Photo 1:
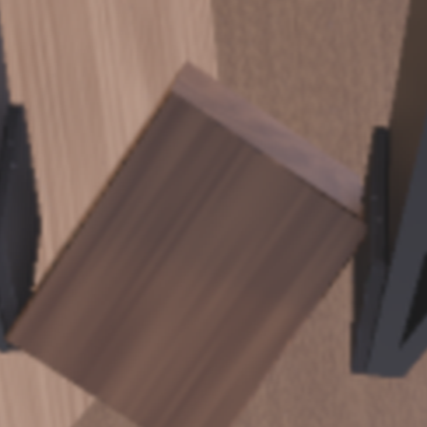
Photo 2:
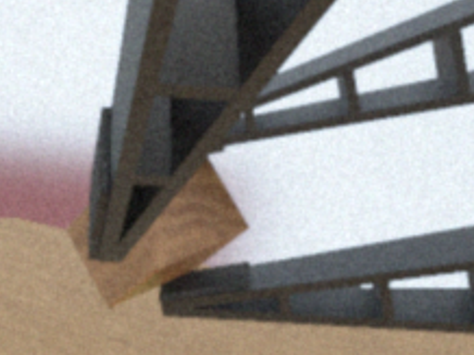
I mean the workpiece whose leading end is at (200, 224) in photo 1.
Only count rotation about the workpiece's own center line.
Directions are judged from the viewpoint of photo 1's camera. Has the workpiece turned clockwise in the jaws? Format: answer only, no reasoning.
Yes
